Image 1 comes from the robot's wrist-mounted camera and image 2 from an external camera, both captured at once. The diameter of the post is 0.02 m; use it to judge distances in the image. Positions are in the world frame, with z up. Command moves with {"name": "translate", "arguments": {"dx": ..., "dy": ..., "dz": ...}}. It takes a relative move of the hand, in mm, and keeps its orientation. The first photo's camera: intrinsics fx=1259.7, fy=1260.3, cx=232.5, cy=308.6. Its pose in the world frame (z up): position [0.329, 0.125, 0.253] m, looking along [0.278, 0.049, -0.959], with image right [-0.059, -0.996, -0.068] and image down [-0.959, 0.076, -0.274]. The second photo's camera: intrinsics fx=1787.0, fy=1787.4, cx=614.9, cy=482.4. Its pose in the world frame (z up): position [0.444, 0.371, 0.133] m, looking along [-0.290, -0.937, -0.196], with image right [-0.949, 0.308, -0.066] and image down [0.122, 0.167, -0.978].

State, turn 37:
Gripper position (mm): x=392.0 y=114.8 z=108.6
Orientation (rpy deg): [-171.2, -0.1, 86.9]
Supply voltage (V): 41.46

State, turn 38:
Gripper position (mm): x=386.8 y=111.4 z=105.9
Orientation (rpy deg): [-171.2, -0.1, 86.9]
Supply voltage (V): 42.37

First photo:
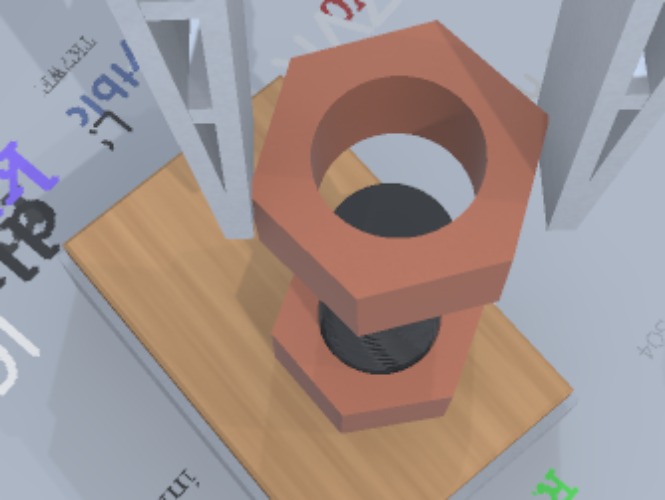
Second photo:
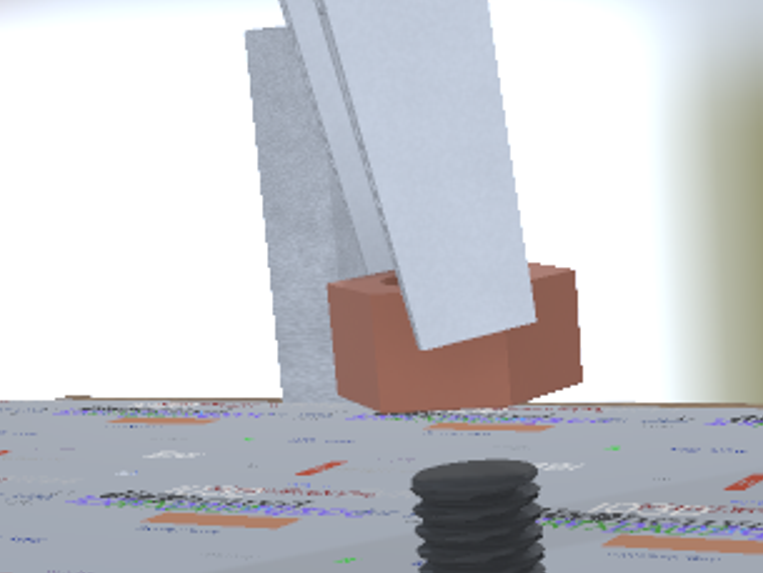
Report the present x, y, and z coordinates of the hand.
x=386.8 y=111.4 z=105.9
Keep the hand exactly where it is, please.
{"name": "translate", "arguments": {"dx": 0.0, "dy": 0.0, "dz": 0.0}}
